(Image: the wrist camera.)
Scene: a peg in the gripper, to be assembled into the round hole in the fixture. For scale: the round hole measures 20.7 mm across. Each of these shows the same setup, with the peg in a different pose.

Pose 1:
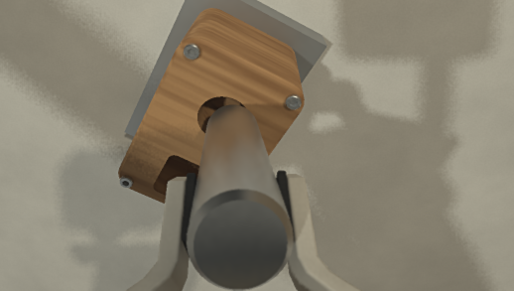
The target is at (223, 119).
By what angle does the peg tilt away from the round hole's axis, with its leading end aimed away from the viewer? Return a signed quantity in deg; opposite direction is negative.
20
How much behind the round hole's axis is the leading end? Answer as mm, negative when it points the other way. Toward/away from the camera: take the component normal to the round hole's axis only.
1.3
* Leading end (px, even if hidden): (232, 128)
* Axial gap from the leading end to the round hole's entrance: 3.0 mm

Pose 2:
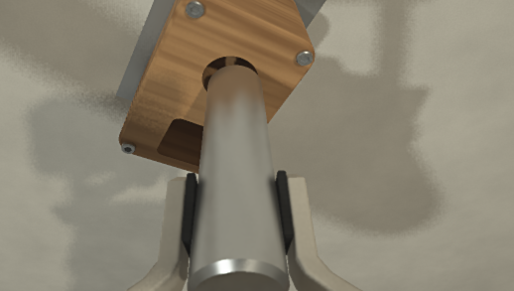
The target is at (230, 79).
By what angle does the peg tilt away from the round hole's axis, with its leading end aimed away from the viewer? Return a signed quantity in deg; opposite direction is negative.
3
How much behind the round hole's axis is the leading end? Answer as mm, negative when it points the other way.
1.2
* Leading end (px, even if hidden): (234, 86)
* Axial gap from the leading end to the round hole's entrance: 2.1 mm

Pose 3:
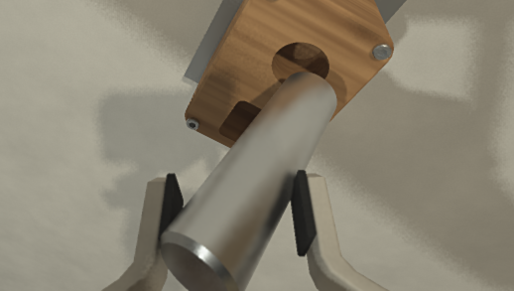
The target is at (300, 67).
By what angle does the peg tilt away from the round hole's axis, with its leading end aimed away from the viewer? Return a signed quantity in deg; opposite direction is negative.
3
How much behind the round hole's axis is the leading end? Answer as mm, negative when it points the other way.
5.8
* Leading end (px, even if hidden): (310, 94)
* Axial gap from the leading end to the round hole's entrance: 8.3 mm

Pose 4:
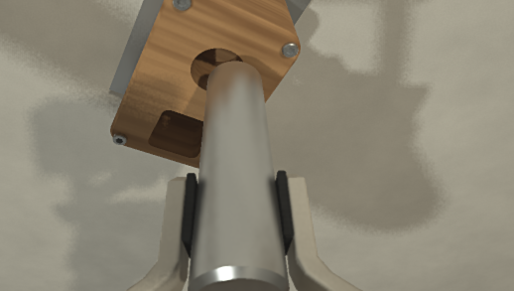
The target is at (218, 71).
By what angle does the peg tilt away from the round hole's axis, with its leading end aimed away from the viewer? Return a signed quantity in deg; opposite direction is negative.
0
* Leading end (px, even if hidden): (234, 81)
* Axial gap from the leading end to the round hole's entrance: 6.1 mm

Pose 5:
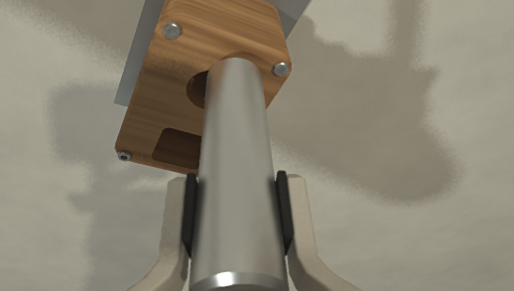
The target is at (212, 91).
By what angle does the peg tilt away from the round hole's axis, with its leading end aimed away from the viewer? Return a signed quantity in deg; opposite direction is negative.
0
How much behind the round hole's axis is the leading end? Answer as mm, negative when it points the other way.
-11.0
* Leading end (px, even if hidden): (234, 77)
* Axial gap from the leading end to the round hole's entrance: 5.0 mm

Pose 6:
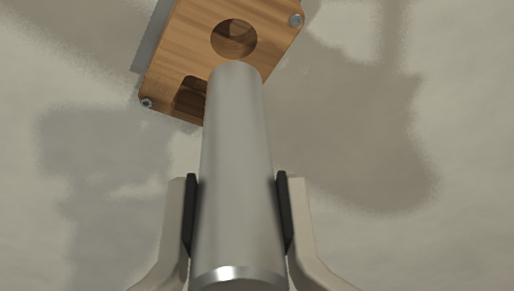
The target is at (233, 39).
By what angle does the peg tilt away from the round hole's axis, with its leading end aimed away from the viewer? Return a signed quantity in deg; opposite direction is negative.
0
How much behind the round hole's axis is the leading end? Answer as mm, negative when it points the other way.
0.0
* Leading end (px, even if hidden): (234, 81)
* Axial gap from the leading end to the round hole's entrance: 29.7 mm

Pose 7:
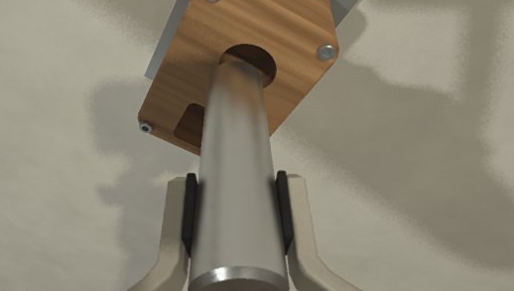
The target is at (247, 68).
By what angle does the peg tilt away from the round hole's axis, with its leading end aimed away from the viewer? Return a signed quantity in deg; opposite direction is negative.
2
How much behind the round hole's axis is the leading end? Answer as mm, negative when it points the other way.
5.6
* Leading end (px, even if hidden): (234, 81)
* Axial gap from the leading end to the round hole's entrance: 1.5 mm

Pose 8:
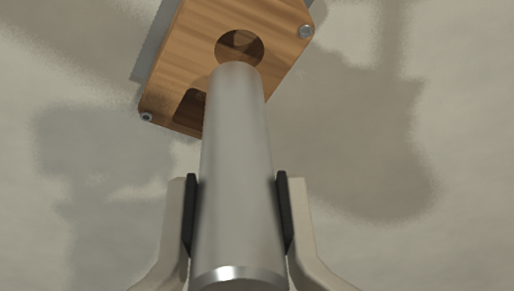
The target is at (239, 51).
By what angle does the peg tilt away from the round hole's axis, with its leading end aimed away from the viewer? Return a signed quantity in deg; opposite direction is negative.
0
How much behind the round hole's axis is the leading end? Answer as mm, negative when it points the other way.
0.0
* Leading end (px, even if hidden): (234, 81)
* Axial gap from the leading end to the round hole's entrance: 20.1 mm
